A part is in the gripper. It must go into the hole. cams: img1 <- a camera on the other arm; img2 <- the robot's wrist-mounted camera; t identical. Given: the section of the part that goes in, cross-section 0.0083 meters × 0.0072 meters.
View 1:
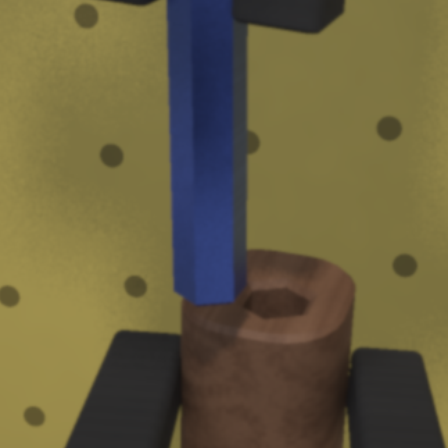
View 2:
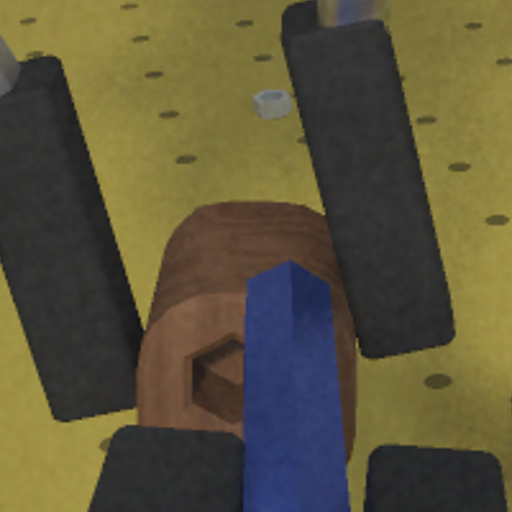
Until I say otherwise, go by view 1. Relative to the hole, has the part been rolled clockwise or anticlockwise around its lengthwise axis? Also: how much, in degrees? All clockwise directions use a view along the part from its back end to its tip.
clockwise, 3°

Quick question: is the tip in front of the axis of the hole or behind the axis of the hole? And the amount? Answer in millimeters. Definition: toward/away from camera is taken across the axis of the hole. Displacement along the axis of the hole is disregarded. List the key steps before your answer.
View 1: tip at [210, 292], hole at [276, 297]
View 2: tip at [286, 301], hole at [233, 385]
Let g be the gap along the axis, d the offset away from view 1's camera, and s the offset to the right in view 1
s ≈ -7.8 mm
In view 1 it looks 0.4 mm out along the axis: 0.87 g + 0.5 d + 0.02 s = 0.4
In view 2 it looks -7.8 mm out along the axis: 0.41 g + 0.84 d + 0.35 s = -7.8
Solving: g = 5.7 mm, d = -8.8 mm
So: in front, 8.8 mm

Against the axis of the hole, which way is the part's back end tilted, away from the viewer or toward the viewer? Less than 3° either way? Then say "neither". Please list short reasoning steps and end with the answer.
If it were straight, the part would be seen about 60° from end-on
It's seen about 62° from end-on
Its back end leans 62 - 60 = 2° away from the viewer, so its tip points toward the viewer
So: neither

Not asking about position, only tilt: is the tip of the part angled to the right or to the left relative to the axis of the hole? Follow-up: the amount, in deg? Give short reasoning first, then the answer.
Tip at [210, 292]
30 mm back along its center line: [207, 30]
If it were straight, that would be at [214, 32]
The difference has a component of 7.4 px to the left
At about 9.86 px/mm, that's 7.4 / 9.86 = 0.8 mm
Its back end leans asin(0.8 / 30) = 2° that way, so its tip points to the right
So: right, 2°
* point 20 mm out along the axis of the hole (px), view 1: [283, 147]
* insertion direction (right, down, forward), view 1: [-0.06, 0.93, 0.37]
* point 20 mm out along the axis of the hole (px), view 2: [221, 487]
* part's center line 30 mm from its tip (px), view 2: [292, 462]
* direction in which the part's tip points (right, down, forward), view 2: [-0.08, -0.28, 0.96]
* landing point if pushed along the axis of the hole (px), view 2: [288, 278]
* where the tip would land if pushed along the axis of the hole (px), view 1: [209, 335]

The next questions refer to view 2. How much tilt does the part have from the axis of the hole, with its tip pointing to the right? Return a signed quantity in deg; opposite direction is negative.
-2

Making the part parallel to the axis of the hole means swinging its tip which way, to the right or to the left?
right
